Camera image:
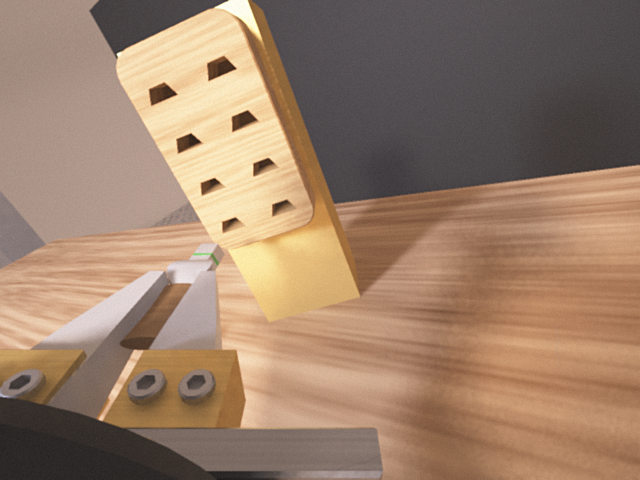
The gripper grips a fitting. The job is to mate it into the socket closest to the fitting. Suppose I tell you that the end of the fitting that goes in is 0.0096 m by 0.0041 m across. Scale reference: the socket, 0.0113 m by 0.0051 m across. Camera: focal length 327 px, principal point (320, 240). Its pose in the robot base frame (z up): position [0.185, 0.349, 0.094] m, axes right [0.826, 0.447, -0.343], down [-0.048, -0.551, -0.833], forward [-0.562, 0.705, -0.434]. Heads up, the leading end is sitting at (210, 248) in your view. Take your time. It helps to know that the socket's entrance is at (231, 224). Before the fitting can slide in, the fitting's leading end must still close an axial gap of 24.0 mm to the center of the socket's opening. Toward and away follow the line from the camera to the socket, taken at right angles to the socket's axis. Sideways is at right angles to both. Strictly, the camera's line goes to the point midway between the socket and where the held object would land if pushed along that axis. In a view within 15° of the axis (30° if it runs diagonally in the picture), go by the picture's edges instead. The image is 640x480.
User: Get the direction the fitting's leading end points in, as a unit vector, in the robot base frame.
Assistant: [-0.51, 0.86, -0.07]
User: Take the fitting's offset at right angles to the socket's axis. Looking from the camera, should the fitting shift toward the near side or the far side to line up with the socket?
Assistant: Far side
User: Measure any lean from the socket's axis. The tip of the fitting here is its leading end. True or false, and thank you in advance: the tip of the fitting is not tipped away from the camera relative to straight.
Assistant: False
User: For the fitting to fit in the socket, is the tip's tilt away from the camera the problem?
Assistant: Yes
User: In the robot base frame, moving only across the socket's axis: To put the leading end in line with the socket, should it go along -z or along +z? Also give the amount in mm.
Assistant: 2 mm -z
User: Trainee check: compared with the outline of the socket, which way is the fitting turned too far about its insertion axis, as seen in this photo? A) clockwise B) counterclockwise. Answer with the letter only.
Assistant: A
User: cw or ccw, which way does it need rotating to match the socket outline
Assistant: ccw
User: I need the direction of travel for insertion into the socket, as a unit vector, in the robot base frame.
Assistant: [-0.46, 0.89, 0.00]
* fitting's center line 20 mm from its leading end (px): (191, 276)
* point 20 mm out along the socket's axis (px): (217, 247)
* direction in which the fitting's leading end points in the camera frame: [-0.02, -0.39, 0.92]
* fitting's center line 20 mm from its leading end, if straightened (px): (190, 281)
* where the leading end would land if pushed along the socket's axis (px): (228, 220)
